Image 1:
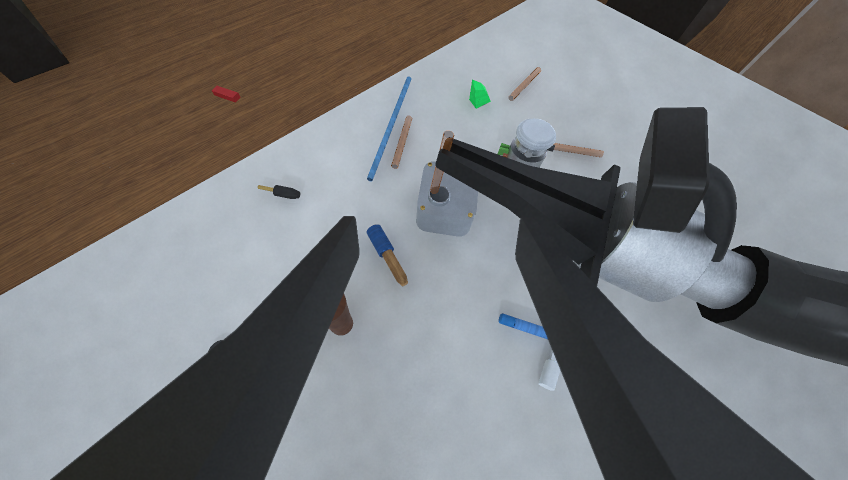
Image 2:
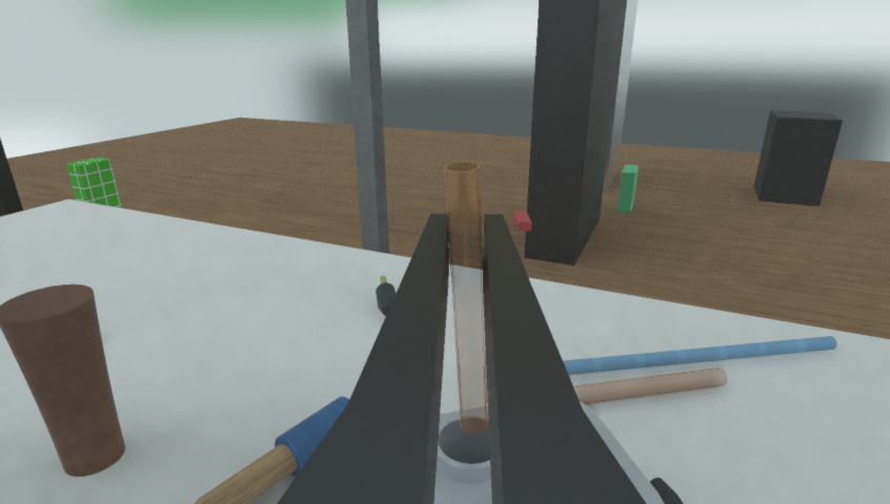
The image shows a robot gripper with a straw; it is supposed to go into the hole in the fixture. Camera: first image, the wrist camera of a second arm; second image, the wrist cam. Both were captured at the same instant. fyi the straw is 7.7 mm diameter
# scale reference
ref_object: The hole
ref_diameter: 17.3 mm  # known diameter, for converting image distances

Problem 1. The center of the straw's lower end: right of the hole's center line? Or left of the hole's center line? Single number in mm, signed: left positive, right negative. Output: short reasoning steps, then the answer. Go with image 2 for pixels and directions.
Bottom at (474, 423), hole at (470, 439)
Gap along the axis ≈ 0.5 mm
Pushed straight in, it lands at (474, 425)
Its miss has a component of 3.5 px right
Scale that way ≈ 3.68 px/mm
Offset = 3.5 / 3.68 = 1.0 mm
Final answer: -1.0

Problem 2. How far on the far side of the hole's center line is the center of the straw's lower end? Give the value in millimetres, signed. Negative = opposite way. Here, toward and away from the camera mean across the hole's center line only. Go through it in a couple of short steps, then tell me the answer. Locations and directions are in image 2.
Image 2: bottom at (474, 423), hole at (470, 439)
Image 1: bottom at (434, 190), hole at (439, 194)
Let g be the gap along the axis, d the offset away from image 2's camera, and s the offset to the right in image 2
s ≈ 0.9 mm
In image 2 it looks 4.2 mm out along the axis: 0.75 g + 0.66 d = 4.2
In image 1 it looks -5.3 mm across the axis (right is positive): -0.96 d + 0.27 s = -5.3
Solving: g = 0.5 mm, d = 5.8 mm
Final answer: +5.8

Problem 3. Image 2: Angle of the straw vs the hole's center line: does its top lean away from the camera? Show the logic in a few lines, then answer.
Bottom at (474, 423)
50 mm back along its center line: (466, 263)
If it were straight, that would be at (477, 256)
The difference has a component of 6.4 px towards the camera
At about 1.63 px/mm, that's 6.4 / 1.63 = 3.9 mm
Its top leans asin(3.9 / 50) = 4° that way, so its bottom points away from the camera
Final answer: no

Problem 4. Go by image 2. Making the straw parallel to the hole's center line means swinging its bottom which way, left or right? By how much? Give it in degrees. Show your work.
Bottom at (474, 423)
50 mm back along its center line: (466, 263)
If it were straight, that would be at (477, 256)
The difference has a component of 10.9 px left
At about 4.2 px/mm, that's 10.9 / 4.2 = 2.6 mm
Its top leans asin(2.6 / 50) = 3° that way, so its bottom points right
Final answer: left, 3 degrees
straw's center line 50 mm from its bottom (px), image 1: (443, 156)
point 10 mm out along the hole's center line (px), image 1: (440, 187)
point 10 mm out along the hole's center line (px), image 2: (471, 409)
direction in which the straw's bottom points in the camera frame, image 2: [0.06, 0.90, 0.44]
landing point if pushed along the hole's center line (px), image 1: (434, 190)

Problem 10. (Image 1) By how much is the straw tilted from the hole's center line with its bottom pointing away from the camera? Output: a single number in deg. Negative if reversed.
+4

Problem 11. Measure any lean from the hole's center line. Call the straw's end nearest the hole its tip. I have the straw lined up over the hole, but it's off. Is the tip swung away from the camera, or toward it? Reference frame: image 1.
Away from the camera.
